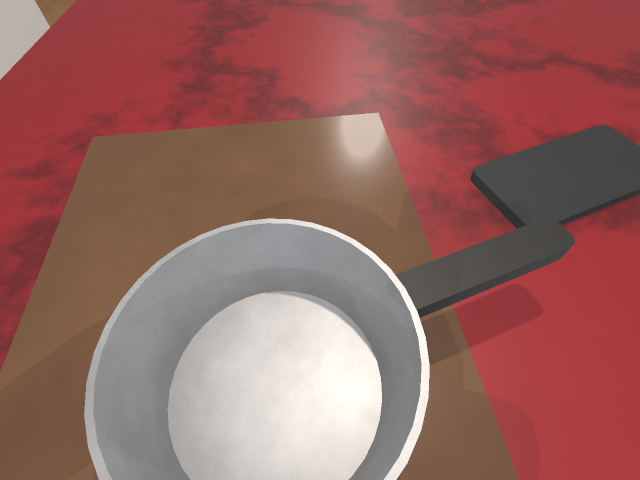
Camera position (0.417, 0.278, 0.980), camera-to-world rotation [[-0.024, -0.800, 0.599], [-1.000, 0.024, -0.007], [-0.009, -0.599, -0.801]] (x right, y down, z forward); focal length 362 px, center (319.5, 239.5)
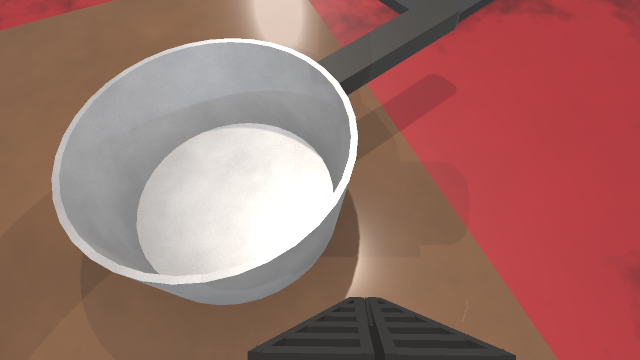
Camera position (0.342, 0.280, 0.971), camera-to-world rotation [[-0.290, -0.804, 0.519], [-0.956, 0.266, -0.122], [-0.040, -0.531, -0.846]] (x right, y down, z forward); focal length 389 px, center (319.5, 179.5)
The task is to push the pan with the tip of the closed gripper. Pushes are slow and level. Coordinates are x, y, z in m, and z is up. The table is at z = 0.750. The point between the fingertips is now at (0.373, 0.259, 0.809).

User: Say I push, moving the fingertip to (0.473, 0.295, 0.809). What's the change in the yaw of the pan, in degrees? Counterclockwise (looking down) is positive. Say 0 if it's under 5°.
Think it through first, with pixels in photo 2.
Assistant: The push goes from (364, 318) to (232, 150).
In photo 2, it goes mostly up.
The center of mass is at (236, 175). Projected to the push's height, it's at (222, 141).
The push's line passes through the center of mass.
Pushing up, through the center of mass, slides it with almost no turn.
Answer: 0
